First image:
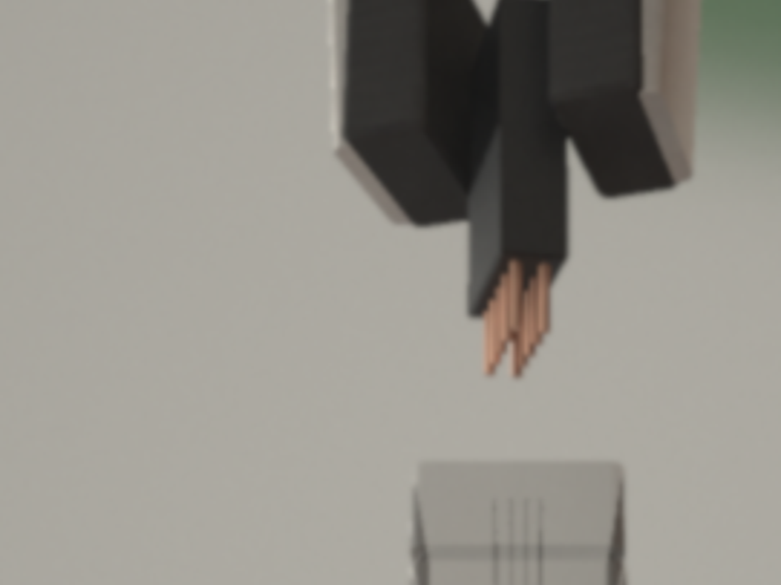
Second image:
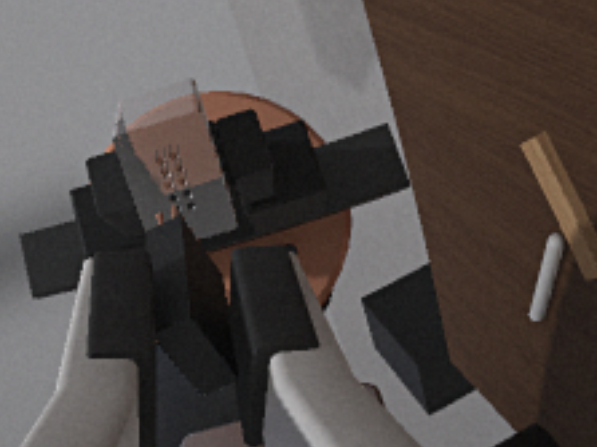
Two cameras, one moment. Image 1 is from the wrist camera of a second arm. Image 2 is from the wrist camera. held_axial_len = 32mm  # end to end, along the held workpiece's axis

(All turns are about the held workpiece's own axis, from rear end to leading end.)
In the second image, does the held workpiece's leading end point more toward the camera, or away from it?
away
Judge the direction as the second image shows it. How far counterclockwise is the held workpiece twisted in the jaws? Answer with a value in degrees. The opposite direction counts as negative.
+31
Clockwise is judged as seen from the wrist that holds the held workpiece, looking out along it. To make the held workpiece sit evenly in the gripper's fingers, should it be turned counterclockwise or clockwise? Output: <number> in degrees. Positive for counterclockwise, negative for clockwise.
-31
